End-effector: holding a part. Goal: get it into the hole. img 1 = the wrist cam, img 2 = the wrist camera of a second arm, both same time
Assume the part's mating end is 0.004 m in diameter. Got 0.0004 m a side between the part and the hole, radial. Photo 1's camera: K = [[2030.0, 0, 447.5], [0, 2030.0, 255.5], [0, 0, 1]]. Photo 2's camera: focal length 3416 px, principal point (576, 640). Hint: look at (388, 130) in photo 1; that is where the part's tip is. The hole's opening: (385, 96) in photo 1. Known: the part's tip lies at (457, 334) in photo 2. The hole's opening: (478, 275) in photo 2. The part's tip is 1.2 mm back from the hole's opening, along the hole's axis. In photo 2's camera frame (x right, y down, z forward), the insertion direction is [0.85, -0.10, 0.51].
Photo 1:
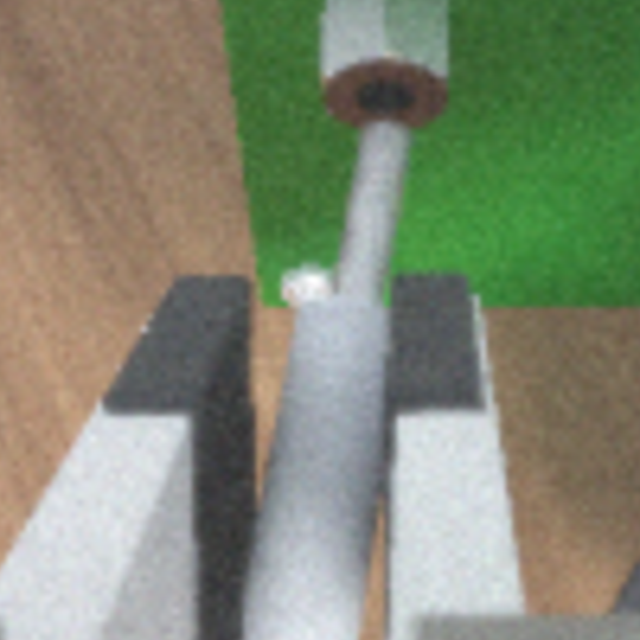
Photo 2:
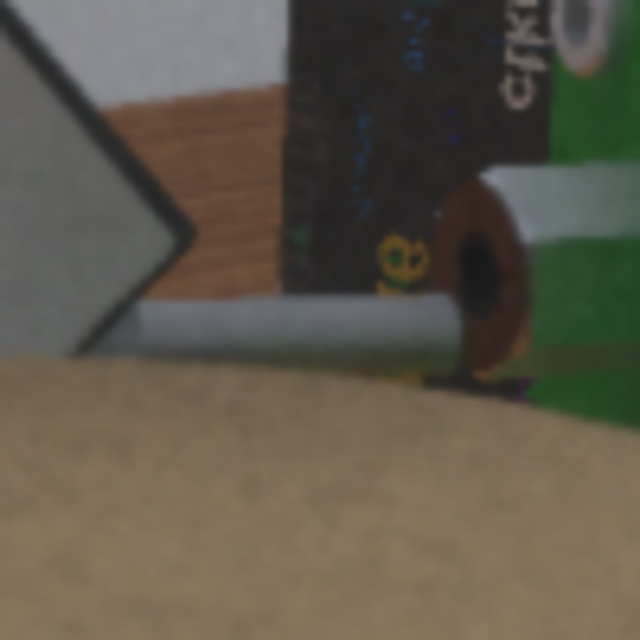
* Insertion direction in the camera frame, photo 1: [-0.01, -0.86, 0.52]
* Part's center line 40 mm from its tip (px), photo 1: (302, 598)
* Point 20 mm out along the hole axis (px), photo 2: (120, 295)
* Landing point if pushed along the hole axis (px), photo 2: (477, 333)
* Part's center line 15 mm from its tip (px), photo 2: (176, 340)
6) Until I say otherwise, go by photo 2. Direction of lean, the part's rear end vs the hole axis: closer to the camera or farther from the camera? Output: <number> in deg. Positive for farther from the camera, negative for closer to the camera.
8
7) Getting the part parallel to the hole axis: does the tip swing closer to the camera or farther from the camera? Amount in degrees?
Farther, 8°
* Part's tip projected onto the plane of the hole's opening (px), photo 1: (388, 118)
